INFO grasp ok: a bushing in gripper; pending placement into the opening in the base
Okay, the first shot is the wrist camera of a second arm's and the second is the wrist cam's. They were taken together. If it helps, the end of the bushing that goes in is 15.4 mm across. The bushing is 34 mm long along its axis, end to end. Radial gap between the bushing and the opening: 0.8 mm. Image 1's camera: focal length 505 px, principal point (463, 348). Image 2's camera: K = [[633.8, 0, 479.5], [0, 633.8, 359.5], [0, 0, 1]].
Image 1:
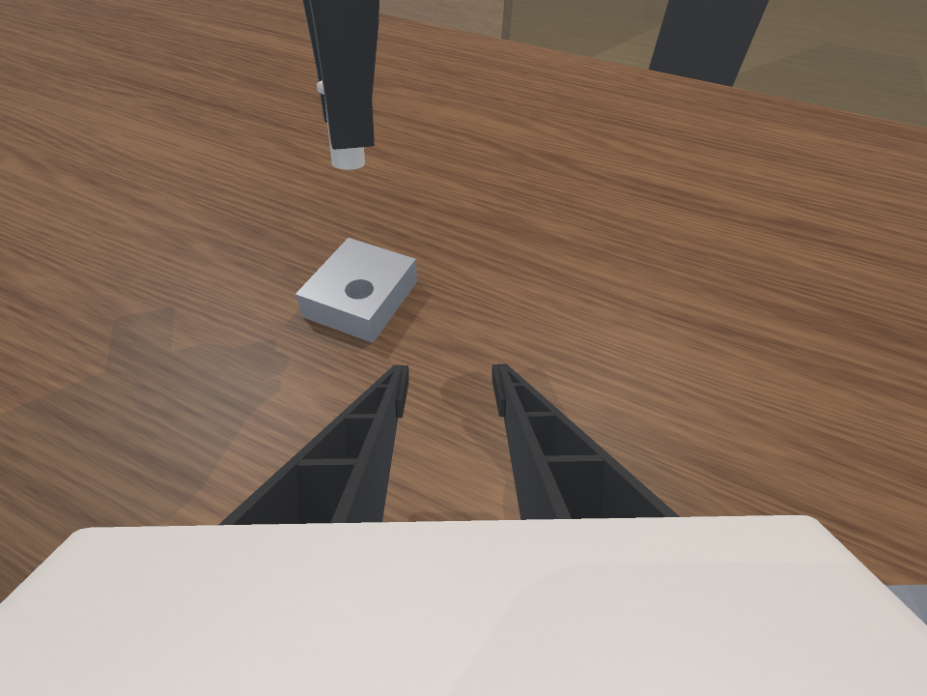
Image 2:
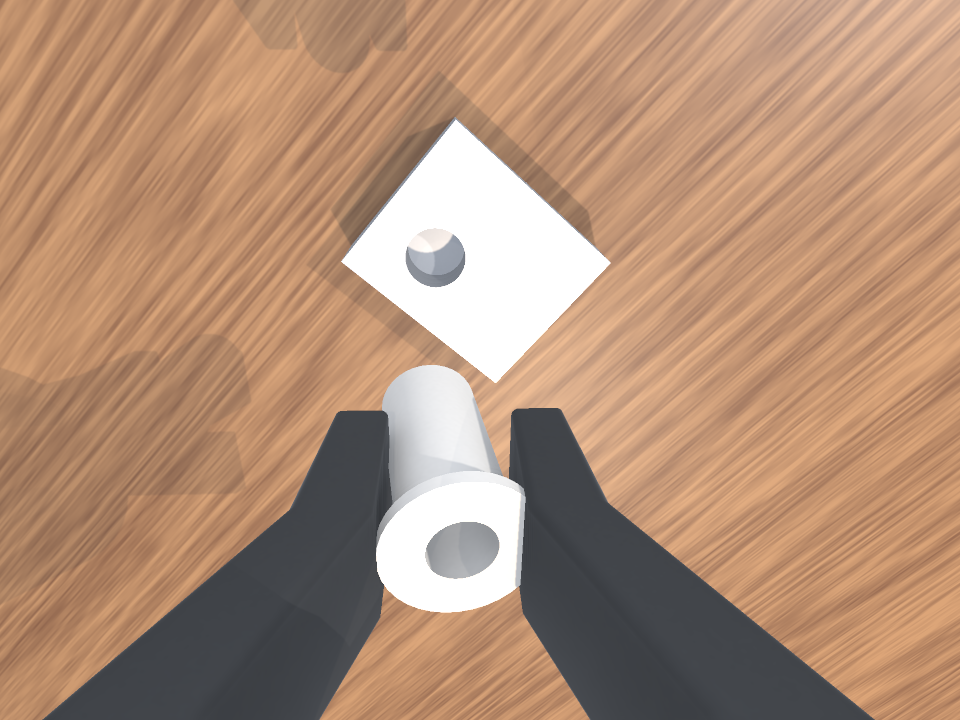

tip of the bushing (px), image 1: (348, 163)
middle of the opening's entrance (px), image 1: (359, 289)
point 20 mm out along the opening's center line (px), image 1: (354, 263)
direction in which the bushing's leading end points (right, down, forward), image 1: [-0.06, 0.75, 0.65]
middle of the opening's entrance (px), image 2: (435, 258)
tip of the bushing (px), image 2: (428, 405)
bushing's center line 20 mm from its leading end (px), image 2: (445, 479)
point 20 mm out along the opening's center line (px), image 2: (434, 277)
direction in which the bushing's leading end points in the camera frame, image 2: [-0.19, -0.46, 0.87]
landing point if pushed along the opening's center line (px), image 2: (436, 276)
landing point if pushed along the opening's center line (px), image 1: (368, 287)

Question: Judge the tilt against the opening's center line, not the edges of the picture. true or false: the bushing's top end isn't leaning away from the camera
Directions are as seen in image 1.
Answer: false

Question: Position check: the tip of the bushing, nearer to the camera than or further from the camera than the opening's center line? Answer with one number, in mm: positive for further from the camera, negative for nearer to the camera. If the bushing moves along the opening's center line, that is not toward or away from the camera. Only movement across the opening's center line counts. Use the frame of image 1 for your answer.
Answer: 0.4

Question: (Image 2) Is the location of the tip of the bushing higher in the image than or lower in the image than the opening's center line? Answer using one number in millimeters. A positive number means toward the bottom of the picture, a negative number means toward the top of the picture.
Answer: 5.3

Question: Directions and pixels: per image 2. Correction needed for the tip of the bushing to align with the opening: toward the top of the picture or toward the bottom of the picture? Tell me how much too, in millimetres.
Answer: up, 5.3 mm
